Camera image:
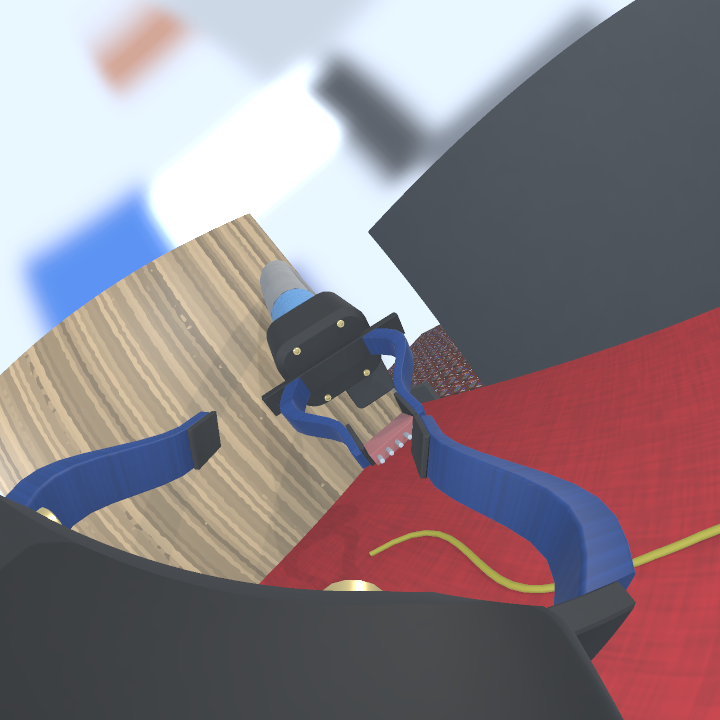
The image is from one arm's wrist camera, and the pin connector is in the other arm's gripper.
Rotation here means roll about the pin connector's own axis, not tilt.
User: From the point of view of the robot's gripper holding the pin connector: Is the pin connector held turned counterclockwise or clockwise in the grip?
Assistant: Clockwise

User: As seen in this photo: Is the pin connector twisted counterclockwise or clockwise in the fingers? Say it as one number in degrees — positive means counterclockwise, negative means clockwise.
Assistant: 6.9

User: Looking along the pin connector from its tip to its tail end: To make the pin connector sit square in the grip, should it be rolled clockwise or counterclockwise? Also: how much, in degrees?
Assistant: Clockwise, 6.9°
